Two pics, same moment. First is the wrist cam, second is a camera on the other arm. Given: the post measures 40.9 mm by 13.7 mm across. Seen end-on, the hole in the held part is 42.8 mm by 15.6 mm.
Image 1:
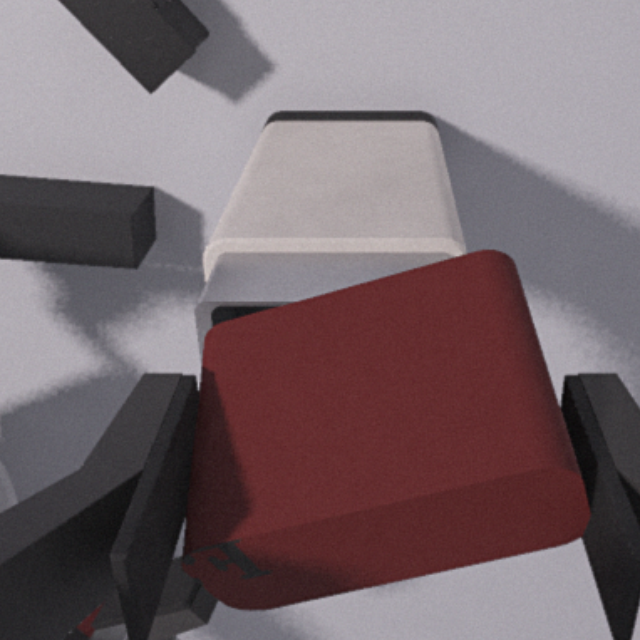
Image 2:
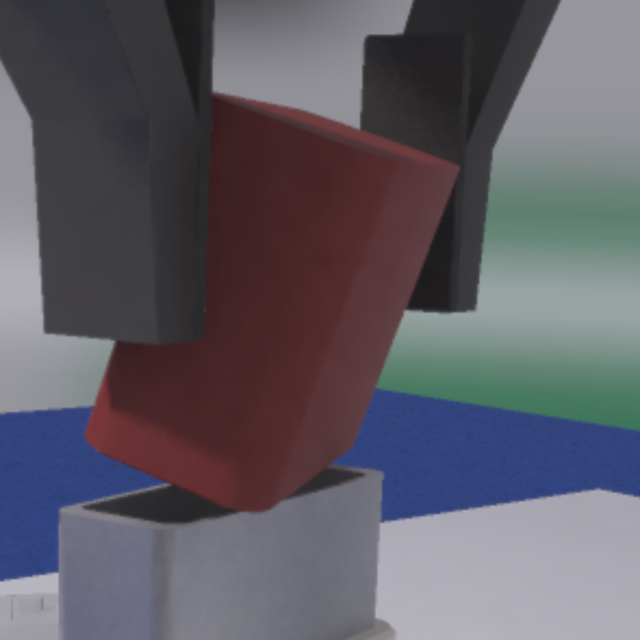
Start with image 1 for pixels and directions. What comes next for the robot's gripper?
Swing the held part's rear end 6° left and 17° toward the camera, pivoting on its leading end. Twist it 18° clockwise, as seen from its rear end. Move the held part 5.4 mm left and 4.7 mm away from the camera. Then slide it straight on.
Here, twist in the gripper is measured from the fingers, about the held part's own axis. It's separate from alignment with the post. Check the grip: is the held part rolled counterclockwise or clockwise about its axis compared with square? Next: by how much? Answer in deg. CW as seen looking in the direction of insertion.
Counterclockwise, 17°
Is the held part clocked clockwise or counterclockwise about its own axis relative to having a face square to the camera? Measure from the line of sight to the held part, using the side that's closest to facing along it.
Counterclockwise
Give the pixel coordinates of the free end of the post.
(330, 339)
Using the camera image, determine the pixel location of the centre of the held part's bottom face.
(367, 328)
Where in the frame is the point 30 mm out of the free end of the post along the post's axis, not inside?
(315, 473)
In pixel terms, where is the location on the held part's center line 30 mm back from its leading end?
(385, 516)
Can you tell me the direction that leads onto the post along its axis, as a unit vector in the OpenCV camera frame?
[0.00, -0.46, 0.89]
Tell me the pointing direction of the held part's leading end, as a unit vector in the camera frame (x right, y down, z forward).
[-0.09, -0.70, 0.71]
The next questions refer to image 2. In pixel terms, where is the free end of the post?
(233, 489)
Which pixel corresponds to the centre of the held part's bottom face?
(231, 442)
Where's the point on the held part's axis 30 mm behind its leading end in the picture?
(330, 168)
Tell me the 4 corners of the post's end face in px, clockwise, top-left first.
(50, 510), (283, 457), (389, 472), (168, 531)
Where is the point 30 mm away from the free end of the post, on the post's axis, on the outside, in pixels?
(243, 188)
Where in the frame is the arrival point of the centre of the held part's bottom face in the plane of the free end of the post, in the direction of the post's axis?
(230, 476)
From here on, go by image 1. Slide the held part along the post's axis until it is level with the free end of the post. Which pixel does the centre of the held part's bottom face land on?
(367, 316)
